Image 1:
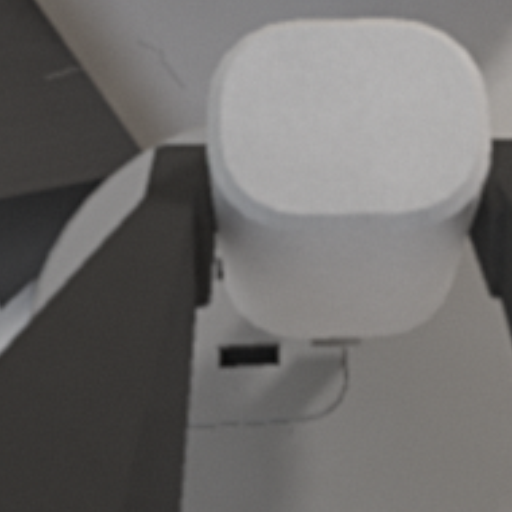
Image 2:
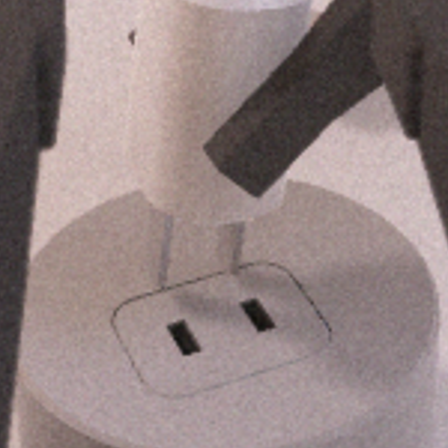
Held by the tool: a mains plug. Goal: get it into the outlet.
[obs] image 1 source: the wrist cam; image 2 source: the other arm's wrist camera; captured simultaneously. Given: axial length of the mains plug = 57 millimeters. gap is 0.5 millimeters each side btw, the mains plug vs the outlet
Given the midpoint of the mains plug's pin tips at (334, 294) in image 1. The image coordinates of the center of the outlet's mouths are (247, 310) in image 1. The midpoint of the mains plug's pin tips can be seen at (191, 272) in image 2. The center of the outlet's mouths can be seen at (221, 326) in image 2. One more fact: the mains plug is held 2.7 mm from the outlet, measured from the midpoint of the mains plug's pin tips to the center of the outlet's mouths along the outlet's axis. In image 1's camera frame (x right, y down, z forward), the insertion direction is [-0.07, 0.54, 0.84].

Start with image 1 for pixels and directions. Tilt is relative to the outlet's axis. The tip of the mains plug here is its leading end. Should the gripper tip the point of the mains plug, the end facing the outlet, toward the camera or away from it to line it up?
Toward the camera
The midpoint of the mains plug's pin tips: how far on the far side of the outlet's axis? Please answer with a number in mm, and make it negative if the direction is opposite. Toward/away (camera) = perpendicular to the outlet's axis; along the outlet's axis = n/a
1.0
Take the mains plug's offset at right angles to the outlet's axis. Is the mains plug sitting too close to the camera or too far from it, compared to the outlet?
Too far
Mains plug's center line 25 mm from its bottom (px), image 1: (339, 229)
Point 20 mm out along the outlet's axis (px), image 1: (243, 239)
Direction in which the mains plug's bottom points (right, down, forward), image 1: [-0.08, 0.42, 0.91]
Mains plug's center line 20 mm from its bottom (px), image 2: (203, 169)
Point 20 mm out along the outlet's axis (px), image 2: (217, 224)
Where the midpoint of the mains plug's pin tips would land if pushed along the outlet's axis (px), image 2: (191, 285)
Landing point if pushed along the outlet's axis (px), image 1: (333, 303)
